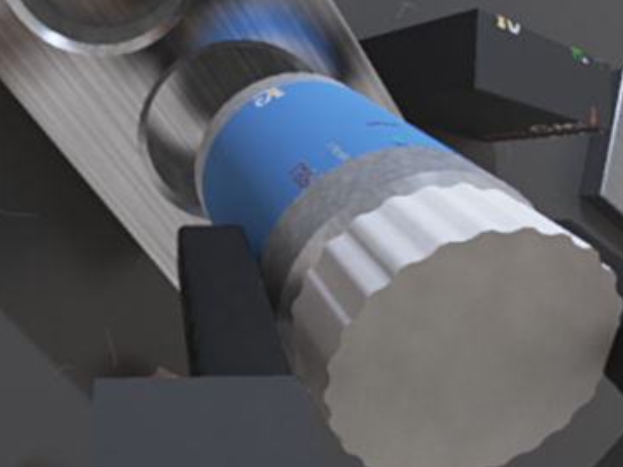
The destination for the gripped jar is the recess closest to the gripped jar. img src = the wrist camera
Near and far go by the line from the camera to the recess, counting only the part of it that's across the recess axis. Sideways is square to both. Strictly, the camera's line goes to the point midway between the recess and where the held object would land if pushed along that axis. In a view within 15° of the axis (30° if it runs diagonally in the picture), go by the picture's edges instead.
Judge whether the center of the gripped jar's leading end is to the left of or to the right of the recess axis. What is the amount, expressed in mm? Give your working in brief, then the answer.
Leading end at (283, 161), recess at (234, 136)
Gap along the axis ≈ 13.0 mm
Pushed straight in, it lands at (271, 140)
Its miss has a component of 31.9 px right
Scale that way ≈ 4.37 px/mm
Offset = 31.9 / 4.37 = 7.3 mm
Answer: right, 7.3 mm
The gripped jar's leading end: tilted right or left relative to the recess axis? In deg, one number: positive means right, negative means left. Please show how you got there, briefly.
Leading end at (283, 161)
50 mm back along its center line: (399, 285)
If it were straight, that would be at (355, 289)
The difference has a component of 42.6 px right
At about 7.06 px/mm, that's 42.6 / 7.06 = 6.0 mm
Its tail end leans asin(6.0 / 50) = 7° that way, so its leading end points left
Answer: -7
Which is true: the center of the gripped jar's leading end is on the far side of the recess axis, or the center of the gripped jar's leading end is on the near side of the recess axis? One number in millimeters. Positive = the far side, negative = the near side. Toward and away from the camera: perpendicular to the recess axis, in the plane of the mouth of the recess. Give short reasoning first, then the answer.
Leading end at (283, 161), recess at (234, 136)
Gap along the axis ≈ 13.0 mm
Pushed straight in, it lands at (271, 140)
Its miss has a component of 20.1 px to the far side
Scale that way ≈ 3.95 px/mm
Offset = 20.1 / 3.95 = 5.1 mm
Answer: 5.1
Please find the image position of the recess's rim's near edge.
(195, 59)
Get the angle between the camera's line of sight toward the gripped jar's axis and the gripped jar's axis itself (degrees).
30°
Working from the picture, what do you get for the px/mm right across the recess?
4.4
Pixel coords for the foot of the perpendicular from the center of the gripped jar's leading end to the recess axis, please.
(242, 156)
